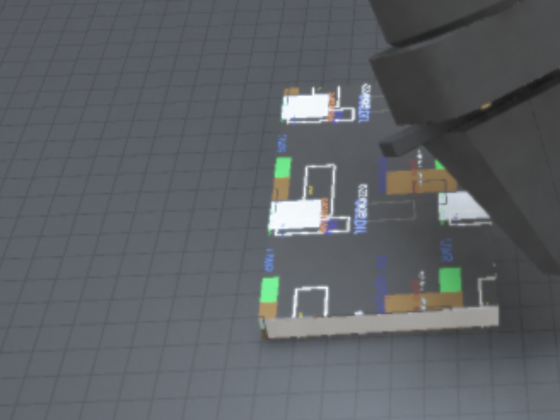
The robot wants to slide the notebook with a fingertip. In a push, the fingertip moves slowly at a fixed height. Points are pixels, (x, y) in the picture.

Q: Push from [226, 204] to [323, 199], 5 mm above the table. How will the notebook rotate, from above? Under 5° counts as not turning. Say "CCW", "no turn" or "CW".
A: no turn
